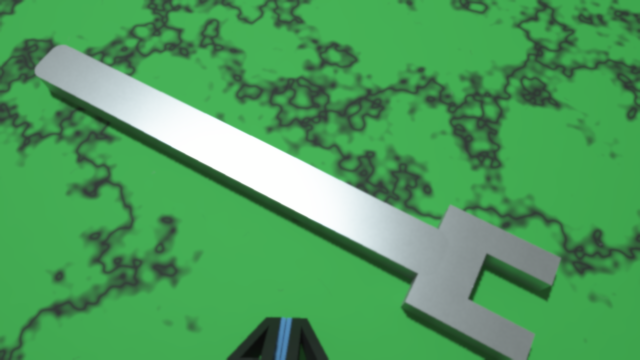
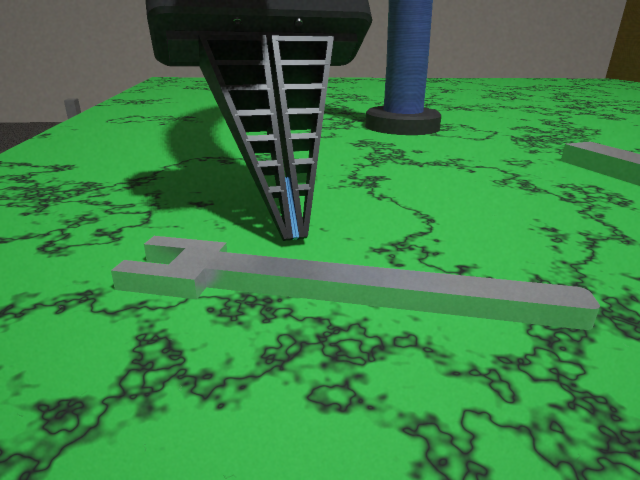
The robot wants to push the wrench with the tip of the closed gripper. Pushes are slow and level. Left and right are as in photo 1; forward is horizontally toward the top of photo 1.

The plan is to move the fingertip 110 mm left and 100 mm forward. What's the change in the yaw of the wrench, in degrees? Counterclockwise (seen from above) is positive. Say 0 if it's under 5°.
0

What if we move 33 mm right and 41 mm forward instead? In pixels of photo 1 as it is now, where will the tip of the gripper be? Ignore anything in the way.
(385, 202)

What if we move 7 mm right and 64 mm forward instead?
(309, 144)
